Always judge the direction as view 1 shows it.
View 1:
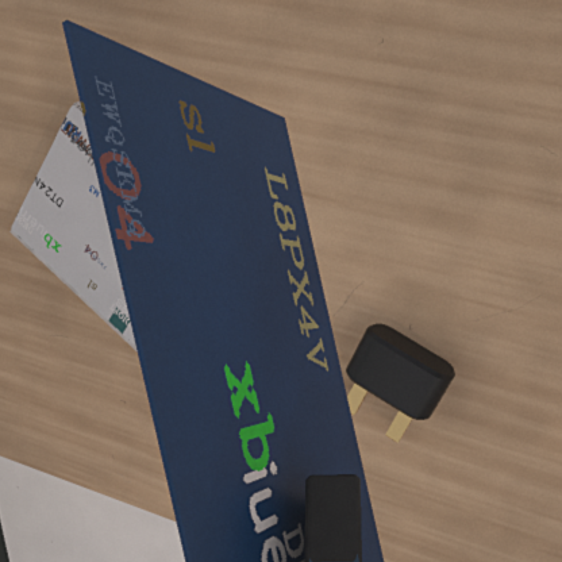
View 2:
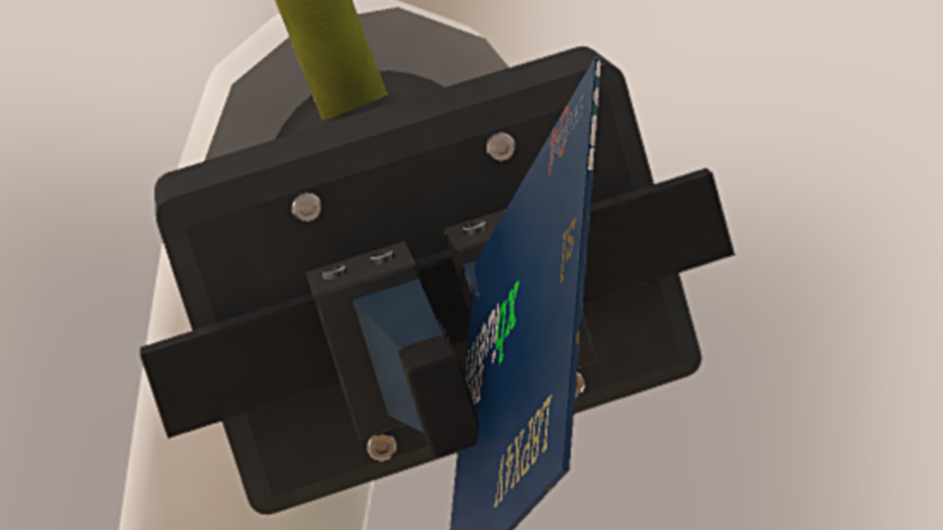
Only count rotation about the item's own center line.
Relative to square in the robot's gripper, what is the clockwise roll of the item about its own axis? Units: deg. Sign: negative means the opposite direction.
-24
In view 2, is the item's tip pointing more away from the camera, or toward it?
Toward
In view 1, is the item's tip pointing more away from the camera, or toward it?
Away
